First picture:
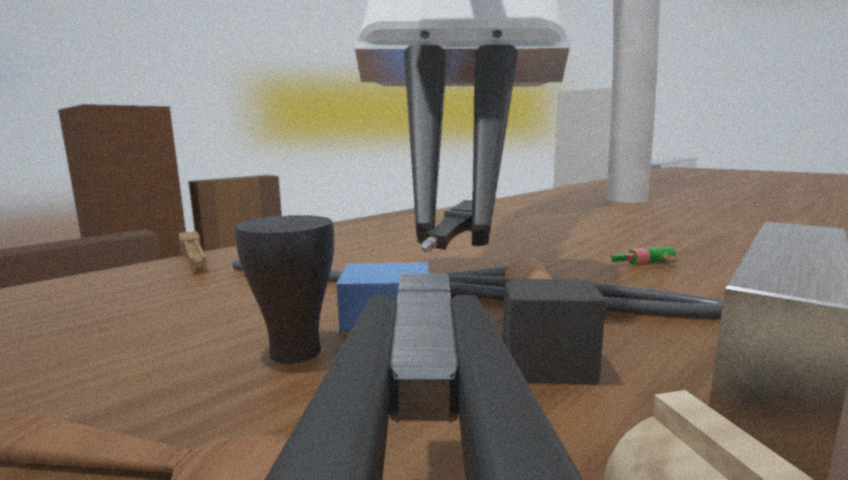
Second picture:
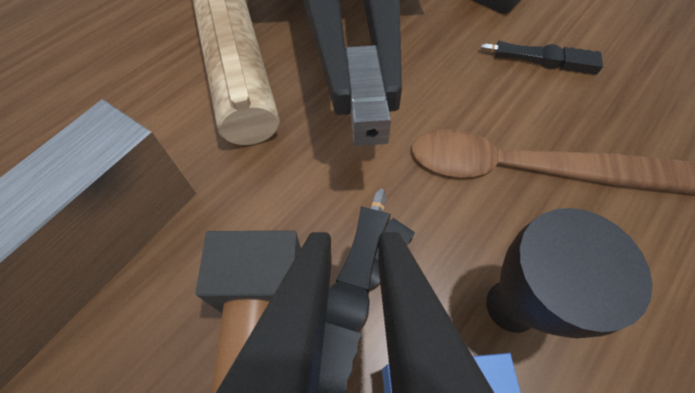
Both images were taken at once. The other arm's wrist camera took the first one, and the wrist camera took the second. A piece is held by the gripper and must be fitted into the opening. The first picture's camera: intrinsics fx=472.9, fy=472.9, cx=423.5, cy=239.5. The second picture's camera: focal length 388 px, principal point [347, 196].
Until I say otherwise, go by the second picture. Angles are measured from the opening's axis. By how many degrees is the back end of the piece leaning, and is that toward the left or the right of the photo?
22°, toward the left.

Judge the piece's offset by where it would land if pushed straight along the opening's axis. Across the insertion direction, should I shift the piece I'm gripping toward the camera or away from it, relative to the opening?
I should shift it away from the camera.

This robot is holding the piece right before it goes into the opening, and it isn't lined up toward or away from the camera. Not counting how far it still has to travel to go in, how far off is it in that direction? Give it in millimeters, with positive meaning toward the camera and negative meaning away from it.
+3.3 mm

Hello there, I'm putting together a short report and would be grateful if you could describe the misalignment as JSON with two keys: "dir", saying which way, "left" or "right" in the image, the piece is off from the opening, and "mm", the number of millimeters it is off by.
{"dir": "right", "mm": 0.7}

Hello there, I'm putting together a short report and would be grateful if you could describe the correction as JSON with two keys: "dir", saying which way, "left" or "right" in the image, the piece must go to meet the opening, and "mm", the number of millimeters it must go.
{"dir": "left", "mm": 0.7}

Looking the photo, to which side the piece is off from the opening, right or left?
Right
